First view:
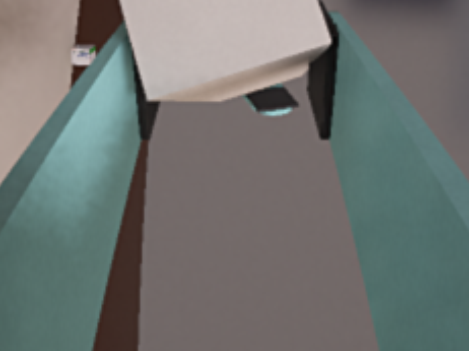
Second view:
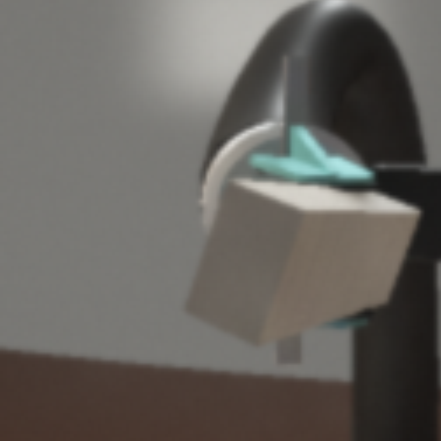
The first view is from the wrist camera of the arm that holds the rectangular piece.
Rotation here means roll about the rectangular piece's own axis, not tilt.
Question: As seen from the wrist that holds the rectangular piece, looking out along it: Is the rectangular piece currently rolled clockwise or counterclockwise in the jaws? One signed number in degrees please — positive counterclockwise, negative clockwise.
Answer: +17
